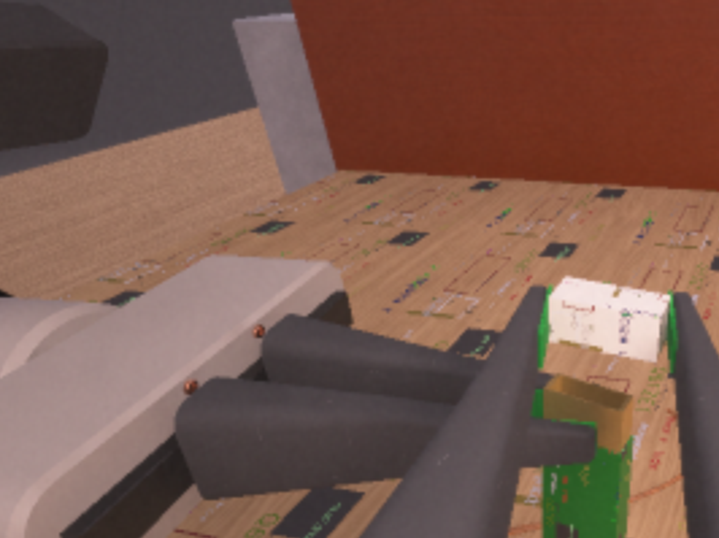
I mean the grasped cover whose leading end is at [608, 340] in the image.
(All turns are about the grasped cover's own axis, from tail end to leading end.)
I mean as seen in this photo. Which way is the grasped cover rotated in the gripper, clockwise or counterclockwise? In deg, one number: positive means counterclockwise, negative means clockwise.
-16
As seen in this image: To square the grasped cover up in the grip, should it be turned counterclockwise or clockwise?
Counterclockwise
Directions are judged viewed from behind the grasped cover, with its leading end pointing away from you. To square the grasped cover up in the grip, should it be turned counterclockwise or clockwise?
Counterclockwise
